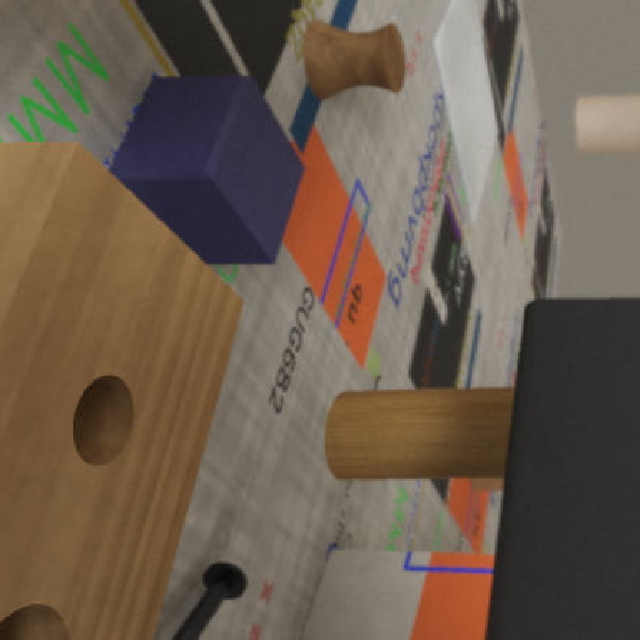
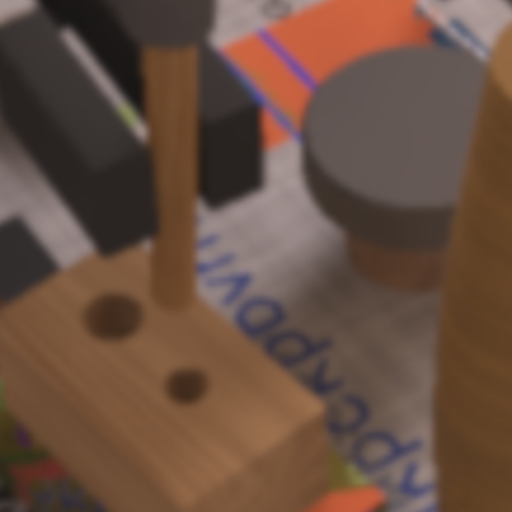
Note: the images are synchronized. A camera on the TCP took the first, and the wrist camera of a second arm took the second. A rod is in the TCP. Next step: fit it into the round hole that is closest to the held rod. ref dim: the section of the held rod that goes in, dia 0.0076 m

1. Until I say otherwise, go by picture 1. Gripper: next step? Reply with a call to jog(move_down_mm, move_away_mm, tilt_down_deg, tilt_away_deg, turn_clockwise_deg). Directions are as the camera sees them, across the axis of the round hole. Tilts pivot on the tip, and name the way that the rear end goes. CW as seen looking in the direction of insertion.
jog(-0.9, 0.3, 2, 3, 0)

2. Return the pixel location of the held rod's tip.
[344, 435]

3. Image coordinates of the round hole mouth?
[104, 420]

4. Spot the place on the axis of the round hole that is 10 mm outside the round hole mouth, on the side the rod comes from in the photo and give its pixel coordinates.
[210, 422]

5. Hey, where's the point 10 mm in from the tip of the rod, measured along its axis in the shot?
[455, 433]

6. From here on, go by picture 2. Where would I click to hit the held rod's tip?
[173, 294]

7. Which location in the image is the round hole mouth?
[186, 385]

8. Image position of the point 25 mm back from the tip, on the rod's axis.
[172, 180]

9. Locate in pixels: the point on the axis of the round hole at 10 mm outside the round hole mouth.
[182, 347]

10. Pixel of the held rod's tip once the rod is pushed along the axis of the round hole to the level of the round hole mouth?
[183, 382]

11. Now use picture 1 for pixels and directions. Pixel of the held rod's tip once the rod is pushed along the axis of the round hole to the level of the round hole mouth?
[101, 430]

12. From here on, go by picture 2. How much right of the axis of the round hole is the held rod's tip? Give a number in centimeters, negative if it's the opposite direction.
-0.05

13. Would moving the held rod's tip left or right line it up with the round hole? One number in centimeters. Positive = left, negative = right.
-0.05

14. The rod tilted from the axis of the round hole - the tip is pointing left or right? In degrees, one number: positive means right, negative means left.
-4

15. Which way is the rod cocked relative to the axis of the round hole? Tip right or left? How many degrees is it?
4° left
